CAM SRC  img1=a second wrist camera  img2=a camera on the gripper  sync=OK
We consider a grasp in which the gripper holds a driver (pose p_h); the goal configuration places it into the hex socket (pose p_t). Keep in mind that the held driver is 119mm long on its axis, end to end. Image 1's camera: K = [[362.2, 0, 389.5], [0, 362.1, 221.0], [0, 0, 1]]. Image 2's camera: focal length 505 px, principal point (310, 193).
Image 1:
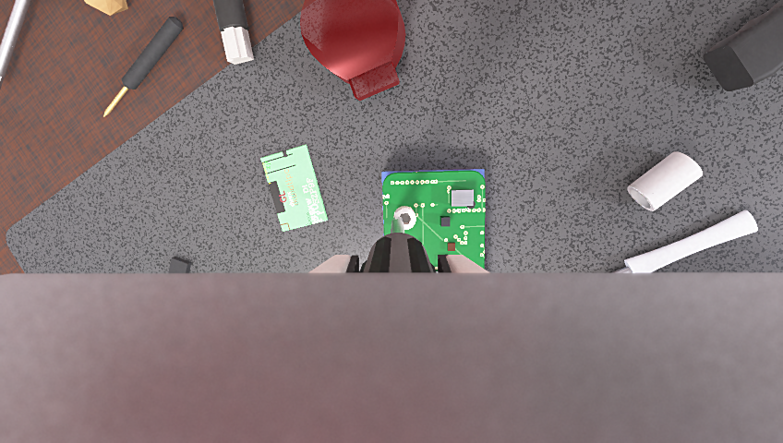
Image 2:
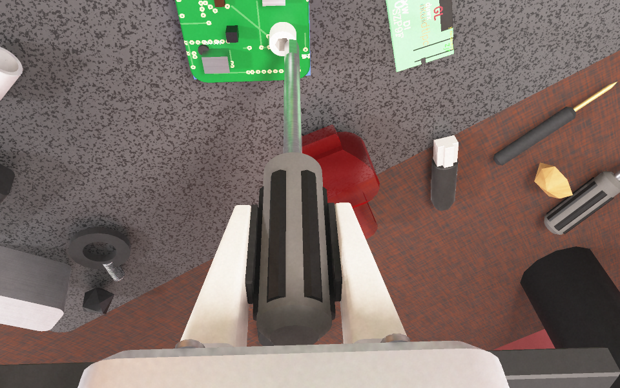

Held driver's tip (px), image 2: (291, 44)
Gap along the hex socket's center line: 0.17 cm
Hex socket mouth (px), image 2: (282, 44)
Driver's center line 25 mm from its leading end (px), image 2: (292, 83)
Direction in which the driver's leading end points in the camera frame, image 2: [-0.03, -0.73, 0.69]
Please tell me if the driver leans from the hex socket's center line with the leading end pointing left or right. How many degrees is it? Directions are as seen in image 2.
0°
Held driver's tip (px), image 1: (397, 221)
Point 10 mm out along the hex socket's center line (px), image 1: (405, 222)
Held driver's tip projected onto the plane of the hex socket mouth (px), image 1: (397, 221)
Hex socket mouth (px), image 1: (404, 219)
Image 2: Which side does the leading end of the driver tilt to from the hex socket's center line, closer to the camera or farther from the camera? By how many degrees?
0°
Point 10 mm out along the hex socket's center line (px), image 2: (282, 59)
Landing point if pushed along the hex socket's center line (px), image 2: (291, 42)
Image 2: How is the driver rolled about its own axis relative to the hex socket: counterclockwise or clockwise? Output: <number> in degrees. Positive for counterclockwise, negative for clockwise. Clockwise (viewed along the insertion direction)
-11
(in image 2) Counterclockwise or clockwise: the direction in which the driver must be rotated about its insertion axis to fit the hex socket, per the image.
counterclockwise
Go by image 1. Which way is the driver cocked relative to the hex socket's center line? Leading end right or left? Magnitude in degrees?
0°
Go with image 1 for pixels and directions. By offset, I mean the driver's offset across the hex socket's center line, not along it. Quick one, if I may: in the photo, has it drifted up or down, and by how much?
Down, 0.9 mm
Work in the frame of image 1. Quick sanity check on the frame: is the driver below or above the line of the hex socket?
Below
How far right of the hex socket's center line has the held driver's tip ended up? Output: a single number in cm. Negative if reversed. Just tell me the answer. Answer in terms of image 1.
-0.34
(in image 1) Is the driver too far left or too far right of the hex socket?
left
